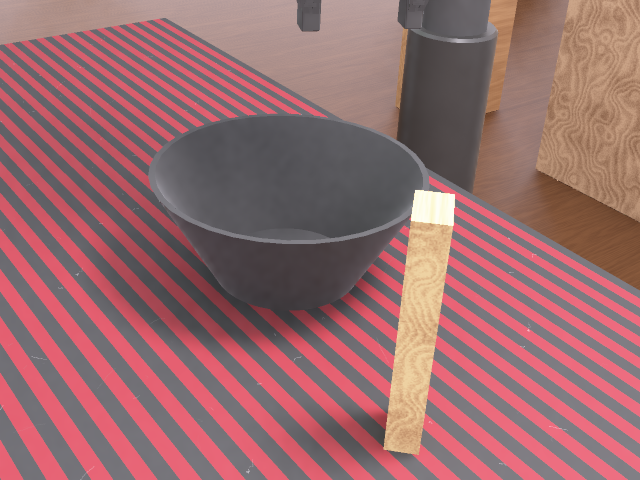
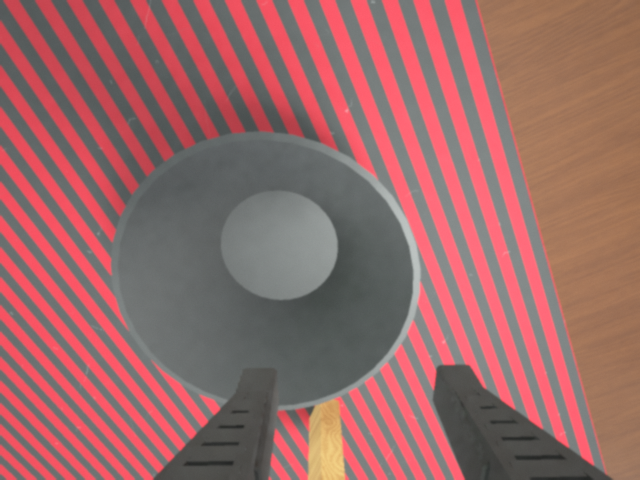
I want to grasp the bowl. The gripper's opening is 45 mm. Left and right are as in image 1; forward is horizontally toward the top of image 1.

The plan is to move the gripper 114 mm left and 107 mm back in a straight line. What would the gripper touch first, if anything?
Nothing
